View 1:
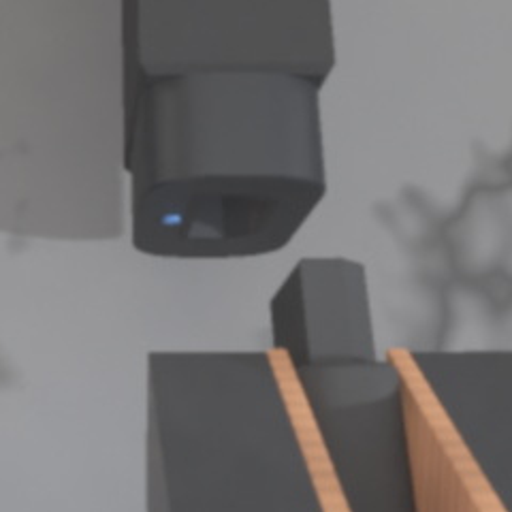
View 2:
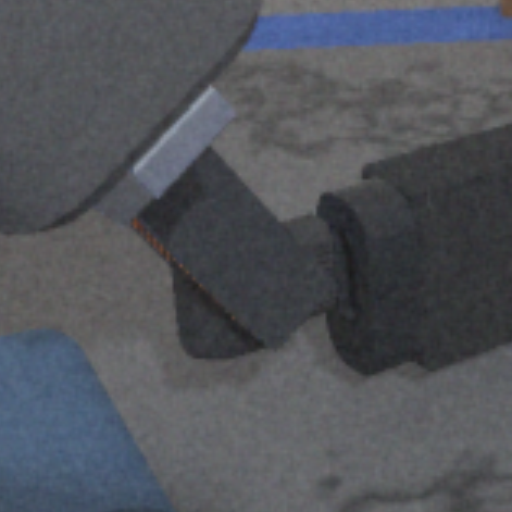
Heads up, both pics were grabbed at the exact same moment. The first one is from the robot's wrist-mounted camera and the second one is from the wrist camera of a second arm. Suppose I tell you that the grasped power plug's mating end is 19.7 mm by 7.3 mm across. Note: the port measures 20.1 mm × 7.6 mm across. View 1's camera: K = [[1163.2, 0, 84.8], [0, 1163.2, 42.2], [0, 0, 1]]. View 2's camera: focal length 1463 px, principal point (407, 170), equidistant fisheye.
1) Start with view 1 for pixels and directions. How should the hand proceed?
Shift the grasped power plug 9.5 mm left and 6.4 mm away from the camera. Then slide it straight in.

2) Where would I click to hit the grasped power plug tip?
(316, 279)

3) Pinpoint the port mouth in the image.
(227, 218)

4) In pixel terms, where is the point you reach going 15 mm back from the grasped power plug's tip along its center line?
(332, 423)

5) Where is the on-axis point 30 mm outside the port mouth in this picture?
(241, 490)

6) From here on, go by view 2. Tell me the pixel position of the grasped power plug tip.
(325, 265)

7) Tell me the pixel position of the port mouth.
(345, 275)

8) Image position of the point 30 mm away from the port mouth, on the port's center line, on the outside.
(214, 317)

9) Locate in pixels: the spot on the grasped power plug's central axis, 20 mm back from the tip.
(235, 291)

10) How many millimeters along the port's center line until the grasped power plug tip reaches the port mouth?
8.8 mm

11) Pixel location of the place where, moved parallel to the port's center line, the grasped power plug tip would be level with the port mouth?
(363, 252)

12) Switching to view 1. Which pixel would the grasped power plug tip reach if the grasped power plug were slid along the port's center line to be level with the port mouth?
(310, 200)
